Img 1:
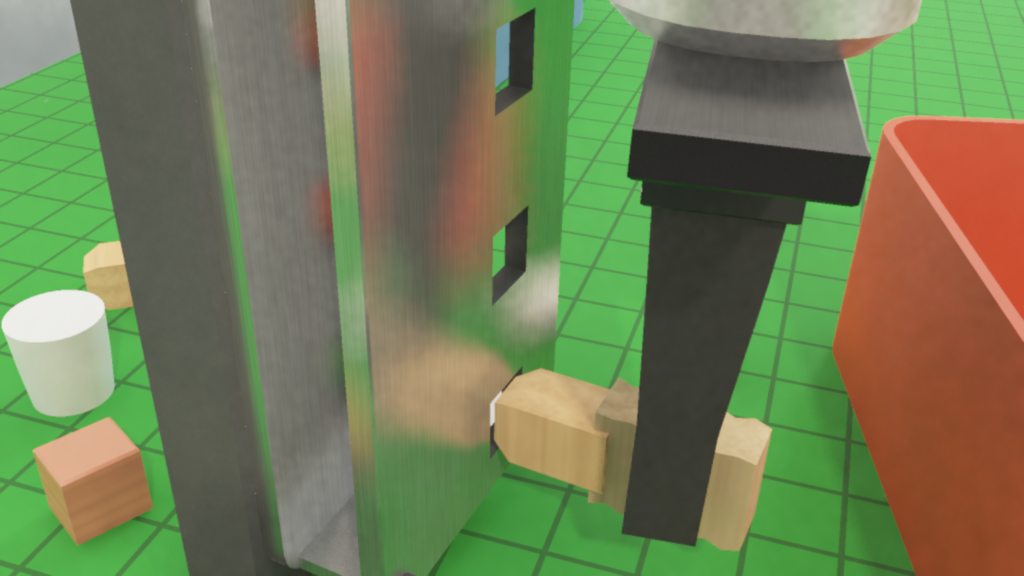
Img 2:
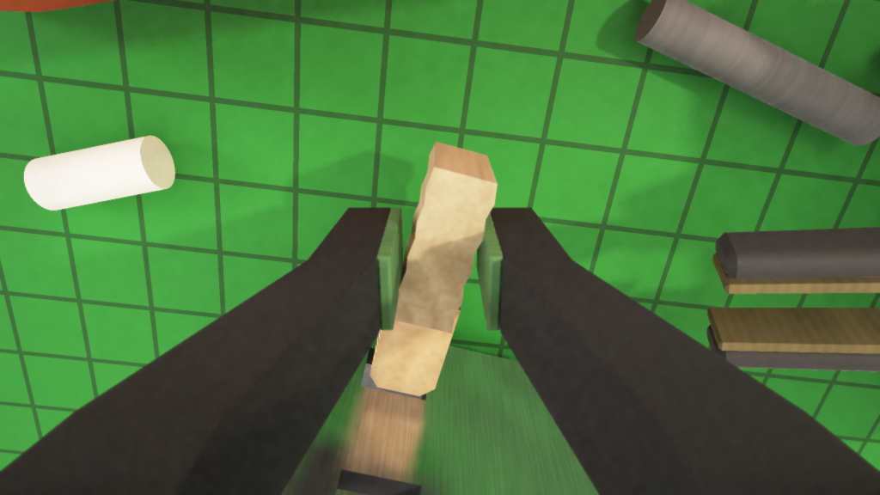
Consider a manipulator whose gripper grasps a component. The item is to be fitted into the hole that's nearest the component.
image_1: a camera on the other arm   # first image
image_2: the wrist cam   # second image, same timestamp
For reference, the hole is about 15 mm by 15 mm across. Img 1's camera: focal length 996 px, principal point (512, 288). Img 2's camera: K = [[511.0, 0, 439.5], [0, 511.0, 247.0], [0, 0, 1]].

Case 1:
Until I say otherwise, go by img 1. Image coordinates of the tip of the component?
(505, 408)

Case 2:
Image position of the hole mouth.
(506, 412)

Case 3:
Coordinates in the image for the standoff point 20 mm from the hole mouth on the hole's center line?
(593, 440)

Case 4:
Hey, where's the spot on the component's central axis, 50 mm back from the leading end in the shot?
(736, 484)

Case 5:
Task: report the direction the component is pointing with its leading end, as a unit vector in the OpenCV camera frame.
[-0.90, -0.25, 0.37]

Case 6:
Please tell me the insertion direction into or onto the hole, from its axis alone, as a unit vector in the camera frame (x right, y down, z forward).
[-0.90, -0.25, 0.37]

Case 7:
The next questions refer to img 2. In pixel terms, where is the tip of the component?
(400, 377)

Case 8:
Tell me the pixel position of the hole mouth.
(396, 372)

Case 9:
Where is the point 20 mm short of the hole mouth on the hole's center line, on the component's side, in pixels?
(416, 301)

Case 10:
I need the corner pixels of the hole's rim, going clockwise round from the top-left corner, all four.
(369, 347), (427, 360), (425, 400), (360, 386)

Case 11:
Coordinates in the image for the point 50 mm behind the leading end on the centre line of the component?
(458, 178)

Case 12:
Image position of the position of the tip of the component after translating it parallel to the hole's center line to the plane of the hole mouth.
(399, 378)

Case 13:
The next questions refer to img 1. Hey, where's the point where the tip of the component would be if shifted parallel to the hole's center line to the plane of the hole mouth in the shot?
(504, 407)

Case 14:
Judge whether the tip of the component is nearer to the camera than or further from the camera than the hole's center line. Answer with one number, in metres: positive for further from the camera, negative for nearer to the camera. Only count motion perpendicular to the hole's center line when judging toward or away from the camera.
-0.0020

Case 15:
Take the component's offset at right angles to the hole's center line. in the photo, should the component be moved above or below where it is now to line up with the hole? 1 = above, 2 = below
2

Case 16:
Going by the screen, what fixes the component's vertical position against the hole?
Bring it lower
